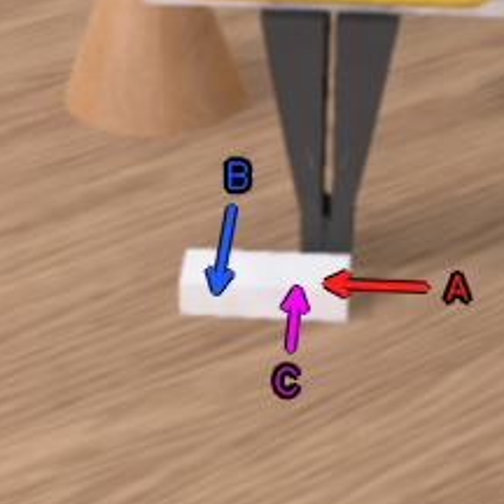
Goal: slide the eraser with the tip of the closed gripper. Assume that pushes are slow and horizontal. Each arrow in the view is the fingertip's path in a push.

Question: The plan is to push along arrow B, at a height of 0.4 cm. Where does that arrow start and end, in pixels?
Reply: From [231, 207] to [216, 290]

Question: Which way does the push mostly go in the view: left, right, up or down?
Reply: down

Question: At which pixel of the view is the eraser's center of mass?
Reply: [265, 284]

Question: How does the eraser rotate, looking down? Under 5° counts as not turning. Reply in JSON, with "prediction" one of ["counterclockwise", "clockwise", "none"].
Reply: {"prediction": "counterclockwise"}
